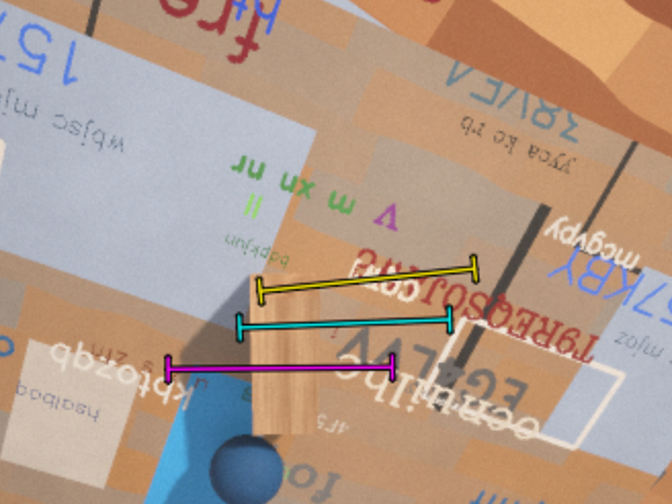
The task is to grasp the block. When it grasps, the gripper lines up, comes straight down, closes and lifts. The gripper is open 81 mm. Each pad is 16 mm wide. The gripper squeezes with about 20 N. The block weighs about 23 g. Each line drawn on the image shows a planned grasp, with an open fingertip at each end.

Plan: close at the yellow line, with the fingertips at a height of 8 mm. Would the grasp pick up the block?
No
